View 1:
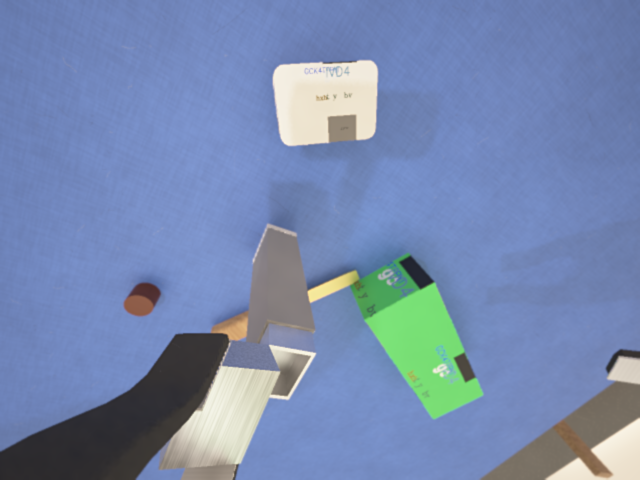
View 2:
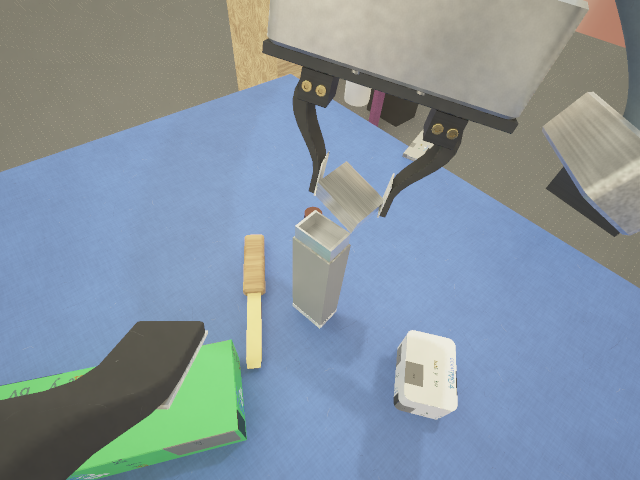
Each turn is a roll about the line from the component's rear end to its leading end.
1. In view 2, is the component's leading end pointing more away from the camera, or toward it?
Away

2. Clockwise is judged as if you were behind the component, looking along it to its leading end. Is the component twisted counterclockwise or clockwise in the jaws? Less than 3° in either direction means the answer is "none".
Clockwise

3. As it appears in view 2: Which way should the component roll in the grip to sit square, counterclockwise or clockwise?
Counterclockwise
